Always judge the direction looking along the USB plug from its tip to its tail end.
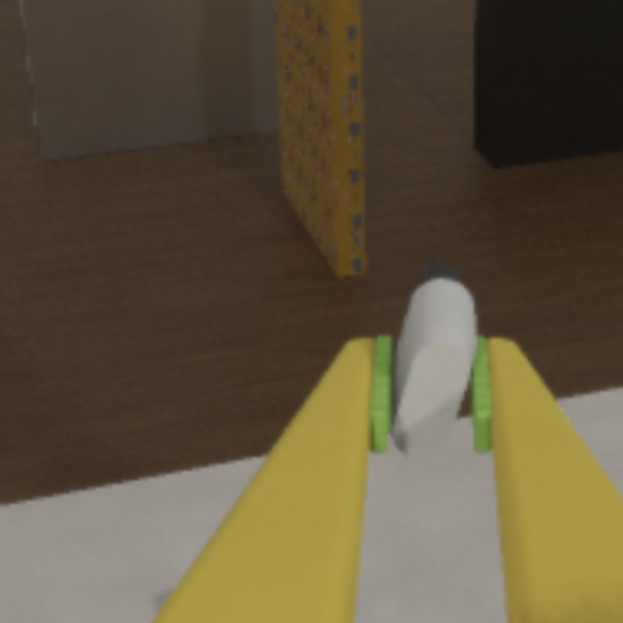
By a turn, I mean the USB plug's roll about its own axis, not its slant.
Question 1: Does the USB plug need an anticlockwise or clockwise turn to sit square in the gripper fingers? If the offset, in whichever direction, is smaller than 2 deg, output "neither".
clockwise

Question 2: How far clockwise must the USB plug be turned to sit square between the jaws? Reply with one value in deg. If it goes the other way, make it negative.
16.2
